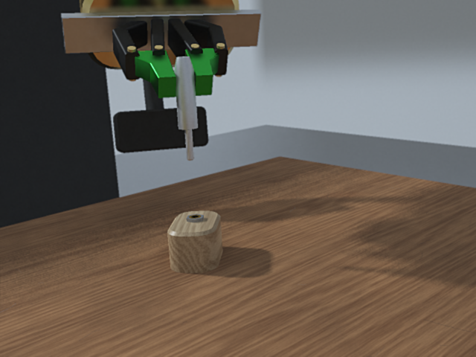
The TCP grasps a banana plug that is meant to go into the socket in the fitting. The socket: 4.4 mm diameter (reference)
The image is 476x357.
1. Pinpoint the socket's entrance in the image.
(195,216)
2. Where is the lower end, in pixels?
(190,159)
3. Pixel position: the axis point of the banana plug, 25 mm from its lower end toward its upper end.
(187,115)
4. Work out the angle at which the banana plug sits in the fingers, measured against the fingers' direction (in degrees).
64
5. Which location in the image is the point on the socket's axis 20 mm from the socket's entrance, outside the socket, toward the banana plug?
(192,182)
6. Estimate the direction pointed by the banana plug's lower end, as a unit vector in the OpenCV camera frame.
[0.05, 0.97, 0.24]
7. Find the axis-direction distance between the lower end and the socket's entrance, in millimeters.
33.2
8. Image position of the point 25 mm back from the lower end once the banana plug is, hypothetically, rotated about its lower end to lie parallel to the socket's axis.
(187,115)
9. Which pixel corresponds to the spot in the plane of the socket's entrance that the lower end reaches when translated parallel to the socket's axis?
(194,216)
